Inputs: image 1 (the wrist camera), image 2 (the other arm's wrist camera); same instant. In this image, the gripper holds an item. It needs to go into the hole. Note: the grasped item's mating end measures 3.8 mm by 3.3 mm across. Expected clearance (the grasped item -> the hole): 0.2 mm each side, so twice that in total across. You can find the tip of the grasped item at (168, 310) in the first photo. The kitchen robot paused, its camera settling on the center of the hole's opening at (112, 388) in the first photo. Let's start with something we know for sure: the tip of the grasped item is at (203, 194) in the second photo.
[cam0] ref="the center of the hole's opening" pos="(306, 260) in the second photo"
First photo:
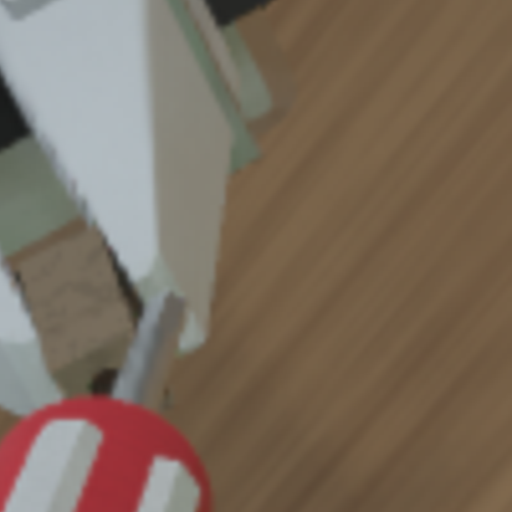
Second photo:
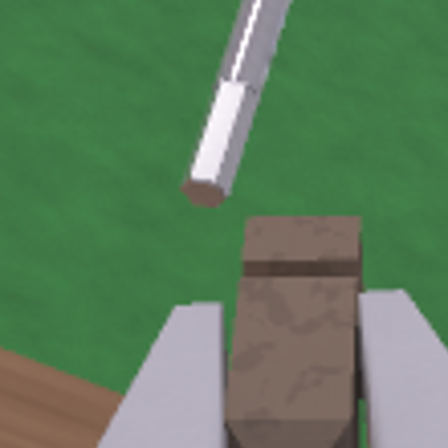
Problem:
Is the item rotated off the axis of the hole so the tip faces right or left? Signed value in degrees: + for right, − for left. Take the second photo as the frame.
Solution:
-9

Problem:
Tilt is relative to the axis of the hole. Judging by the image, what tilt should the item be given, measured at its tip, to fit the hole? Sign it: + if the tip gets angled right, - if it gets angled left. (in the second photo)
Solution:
9°

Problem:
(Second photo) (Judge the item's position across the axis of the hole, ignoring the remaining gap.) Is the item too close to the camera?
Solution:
Yes.

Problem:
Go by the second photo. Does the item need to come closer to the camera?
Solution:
No.

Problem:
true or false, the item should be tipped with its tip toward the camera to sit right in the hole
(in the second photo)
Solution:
true

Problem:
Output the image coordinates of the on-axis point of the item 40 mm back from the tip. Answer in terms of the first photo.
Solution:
(106, 481)

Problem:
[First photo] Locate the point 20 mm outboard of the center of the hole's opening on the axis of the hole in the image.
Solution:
(148, 501)

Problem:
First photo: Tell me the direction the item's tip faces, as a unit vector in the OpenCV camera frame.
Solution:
[0.16, -0.34, 0.93]

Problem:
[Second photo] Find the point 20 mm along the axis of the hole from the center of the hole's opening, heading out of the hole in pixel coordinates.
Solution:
(318, 107)

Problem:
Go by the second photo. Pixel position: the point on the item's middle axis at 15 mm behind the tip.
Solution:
(250, 49)

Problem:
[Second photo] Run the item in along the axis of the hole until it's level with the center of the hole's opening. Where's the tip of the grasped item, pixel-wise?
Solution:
(201, 207)

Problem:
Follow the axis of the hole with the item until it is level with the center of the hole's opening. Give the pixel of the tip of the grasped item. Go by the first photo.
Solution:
(165, 302)

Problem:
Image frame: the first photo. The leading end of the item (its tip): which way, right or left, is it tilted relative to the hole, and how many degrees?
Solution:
Right, 13°
